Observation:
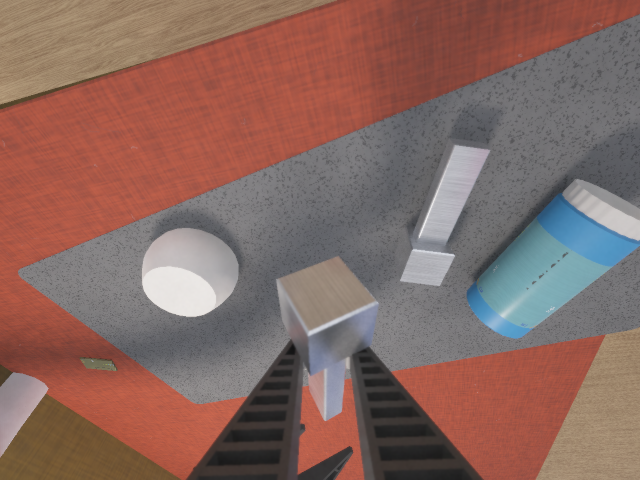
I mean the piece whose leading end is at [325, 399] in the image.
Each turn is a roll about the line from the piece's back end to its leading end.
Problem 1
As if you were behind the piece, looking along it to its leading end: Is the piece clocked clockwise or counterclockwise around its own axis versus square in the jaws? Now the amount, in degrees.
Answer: Counterclockwise, 27°
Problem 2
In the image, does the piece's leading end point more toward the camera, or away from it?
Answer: Away
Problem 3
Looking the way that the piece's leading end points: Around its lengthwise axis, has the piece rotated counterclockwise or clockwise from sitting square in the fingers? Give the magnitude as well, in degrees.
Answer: Counterclockwise, 27°
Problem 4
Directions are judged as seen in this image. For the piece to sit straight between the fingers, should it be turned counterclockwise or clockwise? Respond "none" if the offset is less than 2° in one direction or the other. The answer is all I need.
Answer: Clockwise
